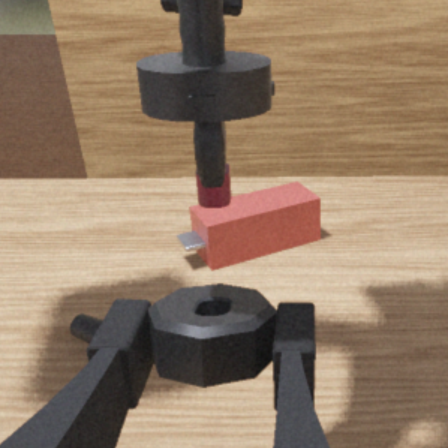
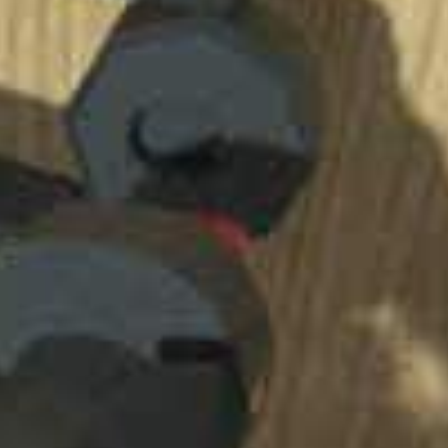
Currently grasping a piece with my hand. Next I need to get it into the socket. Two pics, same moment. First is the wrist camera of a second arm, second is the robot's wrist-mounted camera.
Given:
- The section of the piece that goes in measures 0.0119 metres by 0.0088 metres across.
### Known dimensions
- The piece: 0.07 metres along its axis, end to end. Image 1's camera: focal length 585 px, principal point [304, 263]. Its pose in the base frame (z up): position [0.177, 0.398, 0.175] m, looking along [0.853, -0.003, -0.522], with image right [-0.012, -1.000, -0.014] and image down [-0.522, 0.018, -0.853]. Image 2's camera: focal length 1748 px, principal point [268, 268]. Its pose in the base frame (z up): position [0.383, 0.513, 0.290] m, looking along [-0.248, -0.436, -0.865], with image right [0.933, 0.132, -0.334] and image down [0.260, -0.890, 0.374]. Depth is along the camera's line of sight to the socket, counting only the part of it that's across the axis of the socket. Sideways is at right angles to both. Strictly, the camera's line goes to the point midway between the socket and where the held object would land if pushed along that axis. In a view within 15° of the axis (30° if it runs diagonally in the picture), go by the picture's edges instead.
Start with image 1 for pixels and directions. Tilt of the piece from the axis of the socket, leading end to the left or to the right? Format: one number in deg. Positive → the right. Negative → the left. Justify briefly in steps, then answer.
Leading end at [215, 200]
30 mm back along its center line: [206, 87]
If it were straight, that would be at [211, 85]
The difference has a component of 4.4 px to the left
At about 4.01 px/mm, that's 4.4 / 4.01 = 1.1 mm
Its rear end leans asin(1.1 / 30) = 2° that way, so its leading end points to the right
So: 2

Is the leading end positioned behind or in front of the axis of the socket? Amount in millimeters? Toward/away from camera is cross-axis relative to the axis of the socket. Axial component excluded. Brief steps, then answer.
Image 1: leading end at [215, 200], socket at [212, 306]
Image 2: leading end at [204, 245], socket at [173, 143]
Let g be the gap along the axis, d the offset away from image 1's camera, and s the offset to the right in image 1
s ≈ 1.7 mm
In image 1 it looks 28.7 mm out along the axis: 0.92 g + 0.38 d = 28.7
In image 2 it looks 8.5 mm across the axis (right is positive): 0.91 d + 0.41 s = 8.5
Solving: g = 27.7 mm, d = 8.6 mm
So: behind, 8.6 mm

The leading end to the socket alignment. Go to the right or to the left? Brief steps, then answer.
Leading end at [215, 200], socket at [212, 306]
Gap along the axis ≈ 27.6 mm
Pushed straight in, it lands at [218, 294]
Its miss has a component of 6.0 px to the right
Scale that way ≈ 3.61 px/mm
Offset = 6.0 / 3.61 = 1.7 mm
So: left

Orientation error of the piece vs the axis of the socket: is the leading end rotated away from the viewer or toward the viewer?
away
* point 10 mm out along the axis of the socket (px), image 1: [211, 271]
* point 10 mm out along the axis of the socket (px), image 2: [160, 172]
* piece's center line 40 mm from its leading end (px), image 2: [80, 398]
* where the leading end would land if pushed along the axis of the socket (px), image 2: [235, 156]
